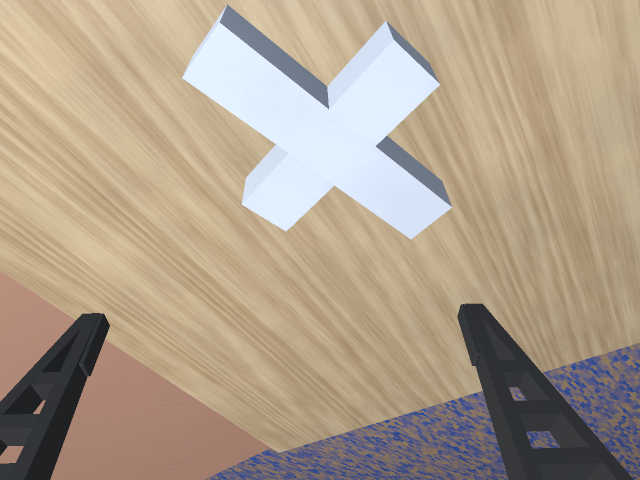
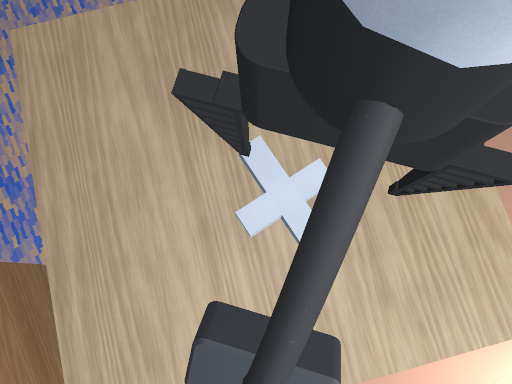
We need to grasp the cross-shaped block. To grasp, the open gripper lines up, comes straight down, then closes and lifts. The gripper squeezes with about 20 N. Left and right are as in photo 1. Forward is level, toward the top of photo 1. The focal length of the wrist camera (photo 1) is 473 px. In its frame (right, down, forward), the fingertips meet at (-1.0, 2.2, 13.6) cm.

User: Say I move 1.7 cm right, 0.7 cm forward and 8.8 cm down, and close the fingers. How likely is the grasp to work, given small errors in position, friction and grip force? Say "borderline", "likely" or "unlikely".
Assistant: likely

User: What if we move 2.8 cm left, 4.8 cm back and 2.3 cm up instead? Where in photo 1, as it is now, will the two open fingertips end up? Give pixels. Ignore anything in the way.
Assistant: (42, 475) and (360, 466)

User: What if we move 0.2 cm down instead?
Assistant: (109, 315) and (457, 306)

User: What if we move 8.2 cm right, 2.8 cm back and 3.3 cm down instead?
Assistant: (373, 293) and (637, 286)

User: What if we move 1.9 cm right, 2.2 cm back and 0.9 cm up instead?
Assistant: (183, 389) and (514, 380)

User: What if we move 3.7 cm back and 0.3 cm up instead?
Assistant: (137, 398) and (439, 390)

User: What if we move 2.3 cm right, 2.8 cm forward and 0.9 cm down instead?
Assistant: (173, 221) and (556, 212)

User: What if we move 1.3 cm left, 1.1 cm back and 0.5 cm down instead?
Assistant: (79, 331) and (405, 323)
